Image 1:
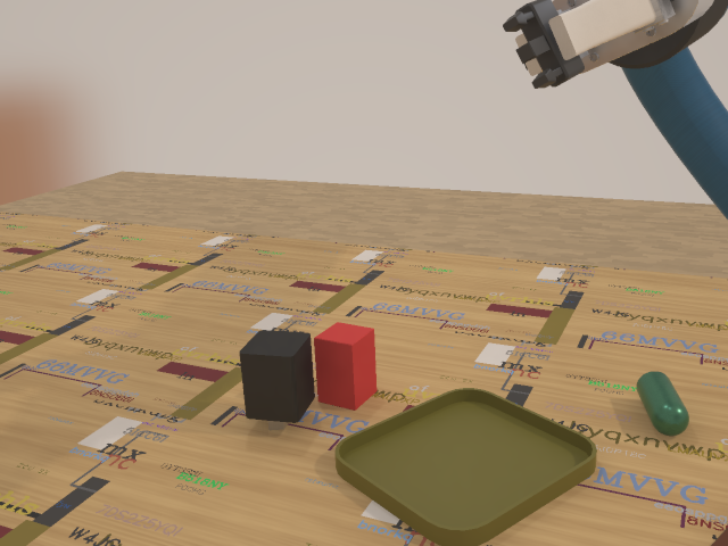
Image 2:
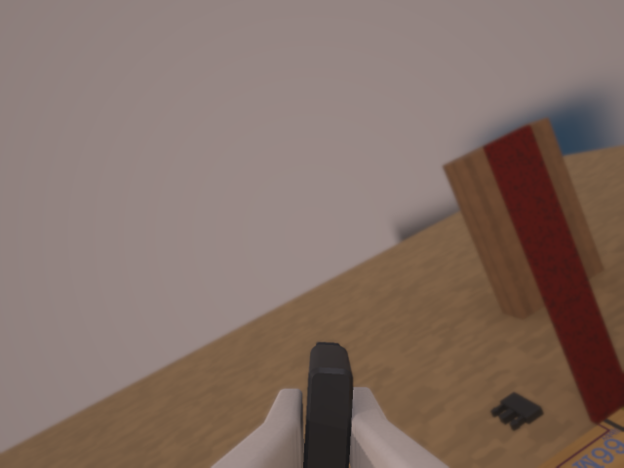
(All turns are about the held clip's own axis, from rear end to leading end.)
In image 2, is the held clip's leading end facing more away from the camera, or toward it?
Away
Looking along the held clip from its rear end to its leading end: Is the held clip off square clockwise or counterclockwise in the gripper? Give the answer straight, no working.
Clockwise
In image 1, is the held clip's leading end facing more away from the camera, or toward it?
Toward
